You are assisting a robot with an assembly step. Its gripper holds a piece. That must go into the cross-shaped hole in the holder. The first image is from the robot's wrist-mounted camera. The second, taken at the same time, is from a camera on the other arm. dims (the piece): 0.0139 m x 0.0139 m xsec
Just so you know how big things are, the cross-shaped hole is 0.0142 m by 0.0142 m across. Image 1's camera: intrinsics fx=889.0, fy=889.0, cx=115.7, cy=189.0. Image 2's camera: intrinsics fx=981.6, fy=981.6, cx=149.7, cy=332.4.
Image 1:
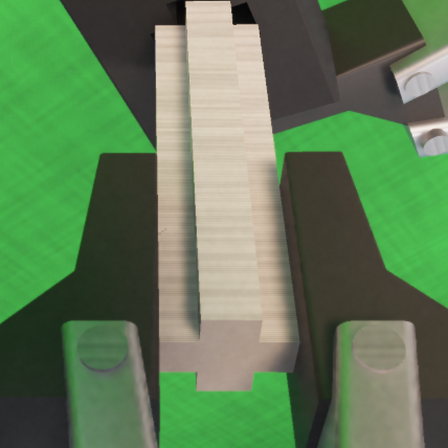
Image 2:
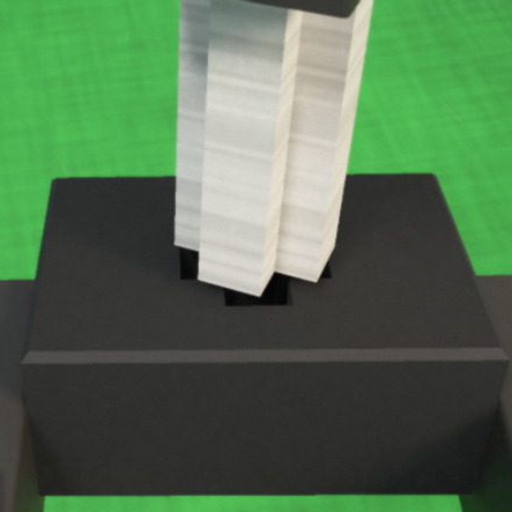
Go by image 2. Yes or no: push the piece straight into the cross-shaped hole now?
No. Turn the piece 23.1 degrees anticlockwise, as seen from its tail end. Then slide it straight in.

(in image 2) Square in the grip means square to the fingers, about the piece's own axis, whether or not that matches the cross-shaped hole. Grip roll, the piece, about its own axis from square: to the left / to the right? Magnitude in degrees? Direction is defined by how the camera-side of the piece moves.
0.0 degrees

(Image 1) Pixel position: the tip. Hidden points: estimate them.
(205, 42)

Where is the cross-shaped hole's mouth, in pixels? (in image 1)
(205, 34)

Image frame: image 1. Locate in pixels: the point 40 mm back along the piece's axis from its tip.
(221, 277)

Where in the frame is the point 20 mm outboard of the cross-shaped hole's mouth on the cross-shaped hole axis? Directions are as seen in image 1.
(210, 139)

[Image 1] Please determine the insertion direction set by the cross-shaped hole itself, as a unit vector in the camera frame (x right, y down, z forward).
[0.03, -0.77, 0.63]

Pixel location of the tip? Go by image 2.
(254, 245)

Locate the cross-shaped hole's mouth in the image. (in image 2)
(253, 259)

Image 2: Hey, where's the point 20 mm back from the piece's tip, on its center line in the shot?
(272, 47)

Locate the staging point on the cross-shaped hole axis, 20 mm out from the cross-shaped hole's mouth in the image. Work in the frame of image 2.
(264, 63)

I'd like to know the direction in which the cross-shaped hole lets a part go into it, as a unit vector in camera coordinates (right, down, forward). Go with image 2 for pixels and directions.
[0.02, 0.76, 0.64]

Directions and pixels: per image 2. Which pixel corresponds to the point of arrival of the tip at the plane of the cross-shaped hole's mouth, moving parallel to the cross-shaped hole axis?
(253, 259)

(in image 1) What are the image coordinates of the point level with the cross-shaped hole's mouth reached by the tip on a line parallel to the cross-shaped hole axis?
(205, 34)

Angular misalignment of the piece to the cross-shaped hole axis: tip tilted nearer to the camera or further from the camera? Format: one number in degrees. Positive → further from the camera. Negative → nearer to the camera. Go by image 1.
1.8

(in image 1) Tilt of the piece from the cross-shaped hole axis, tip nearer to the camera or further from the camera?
further
